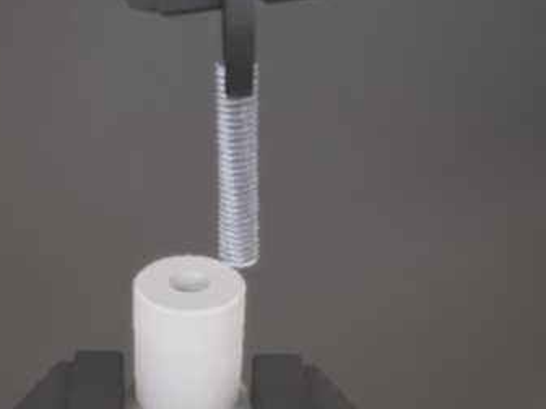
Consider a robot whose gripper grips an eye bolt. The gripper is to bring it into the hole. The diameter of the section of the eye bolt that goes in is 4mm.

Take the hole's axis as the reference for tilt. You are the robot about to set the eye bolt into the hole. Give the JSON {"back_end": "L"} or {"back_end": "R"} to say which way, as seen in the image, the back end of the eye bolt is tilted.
{"back_end": "L"}

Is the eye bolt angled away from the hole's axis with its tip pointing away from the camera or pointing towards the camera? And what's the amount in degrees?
0°

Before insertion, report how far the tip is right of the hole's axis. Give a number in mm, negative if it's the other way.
5.3

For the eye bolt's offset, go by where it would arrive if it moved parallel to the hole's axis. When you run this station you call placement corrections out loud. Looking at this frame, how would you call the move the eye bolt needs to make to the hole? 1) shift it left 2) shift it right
1

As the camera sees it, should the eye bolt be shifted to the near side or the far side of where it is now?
the far side

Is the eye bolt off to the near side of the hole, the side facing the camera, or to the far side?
near
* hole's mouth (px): [189, 281]
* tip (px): [239, 258]
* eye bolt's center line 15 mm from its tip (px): [237, 118]
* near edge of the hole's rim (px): [188, 293]
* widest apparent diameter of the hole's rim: 41 px
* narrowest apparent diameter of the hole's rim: 22 px
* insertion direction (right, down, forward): [-0.01, 0.91, 0.41]
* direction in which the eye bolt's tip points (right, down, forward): [0.04, 0.91, 0.41]
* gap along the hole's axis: 7.8 mm
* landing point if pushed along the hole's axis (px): [236, 322]
